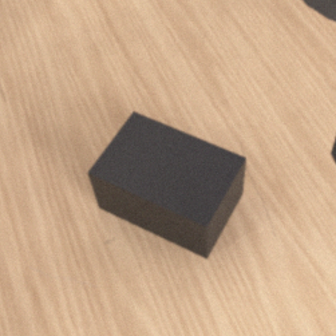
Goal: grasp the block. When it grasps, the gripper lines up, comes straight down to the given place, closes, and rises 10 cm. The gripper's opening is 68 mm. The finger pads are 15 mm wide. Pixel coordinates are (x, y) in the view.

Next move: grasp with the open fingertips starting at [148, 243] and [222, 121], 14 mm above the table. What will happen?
It's held firmly, and lifts cleanly.
